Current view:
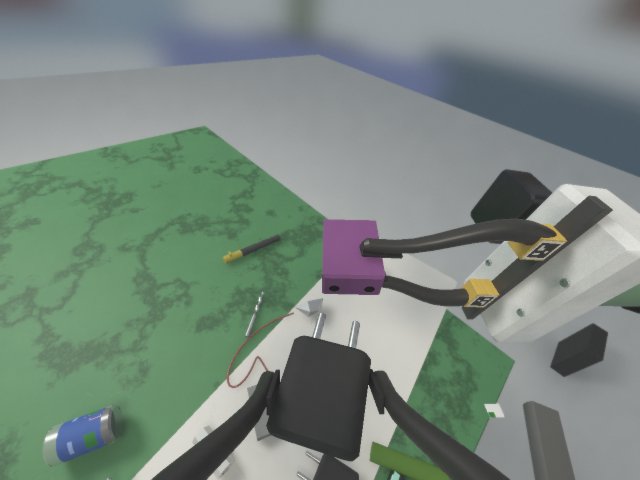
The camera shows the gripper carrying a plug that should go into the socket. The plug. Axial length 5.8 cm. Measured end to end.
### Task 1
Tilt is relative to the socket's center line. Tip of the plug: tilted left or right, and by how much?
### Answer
Right by 13°
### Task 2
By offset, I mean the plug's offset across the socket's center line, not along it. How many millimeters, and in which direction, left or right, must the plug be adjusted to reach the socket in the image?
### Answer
7.5 mm, right
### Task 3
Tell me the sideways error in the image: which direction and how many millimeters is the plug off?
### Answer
Left, 7.5 mm
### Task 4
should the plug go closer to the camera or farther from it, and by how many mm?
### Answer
closer to the camera, 13.1 mm
